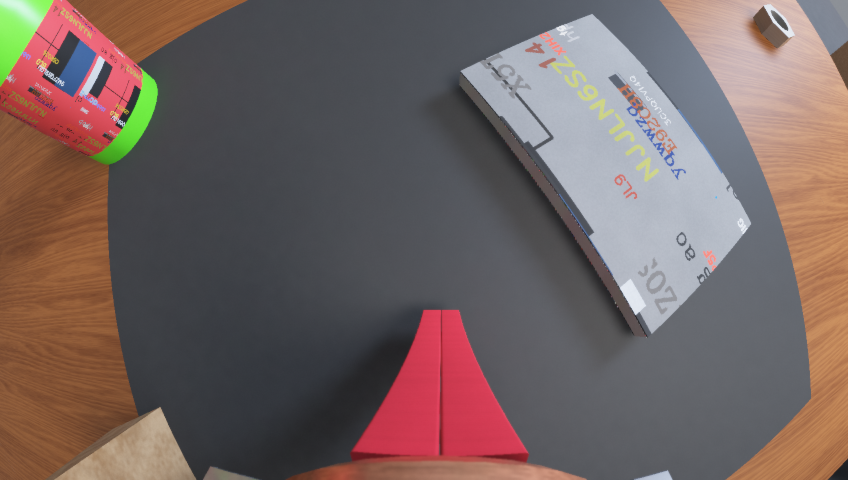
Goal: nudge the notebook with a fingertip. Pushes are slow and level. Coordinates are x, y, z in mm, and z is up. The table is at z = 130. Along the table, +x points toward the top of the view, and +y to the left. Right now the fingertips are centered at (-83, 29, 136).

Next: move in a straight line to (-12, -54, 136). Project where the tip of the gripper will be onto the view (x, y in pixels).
(631, 140)

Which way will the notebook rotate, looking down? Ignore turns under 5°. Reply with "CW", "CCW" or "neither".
neither
